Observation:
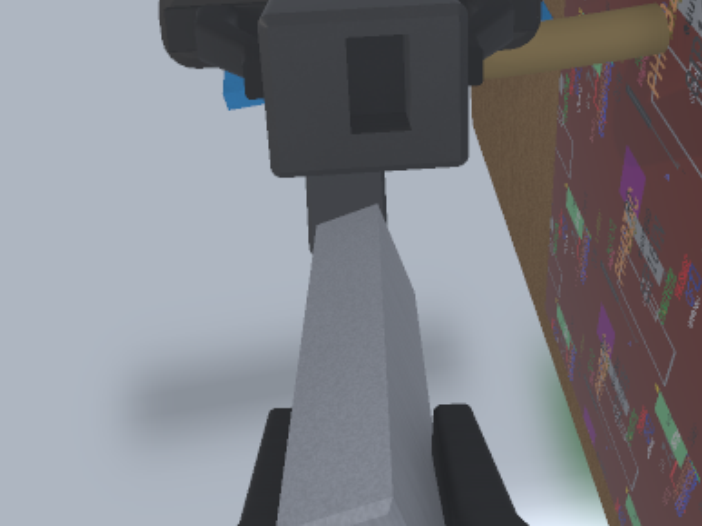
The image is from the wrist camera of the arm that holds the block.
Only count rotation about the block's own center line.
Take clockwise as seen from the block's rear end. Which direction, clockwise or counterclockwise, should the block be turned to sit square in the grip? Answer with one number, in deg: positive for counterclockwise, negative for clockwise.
-22
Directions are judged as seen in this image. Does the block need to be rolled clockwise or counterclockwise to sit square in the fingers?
Clockwise
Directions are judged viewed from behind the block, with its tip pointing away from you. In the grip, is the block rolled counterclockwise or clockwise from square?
Counterclockwise
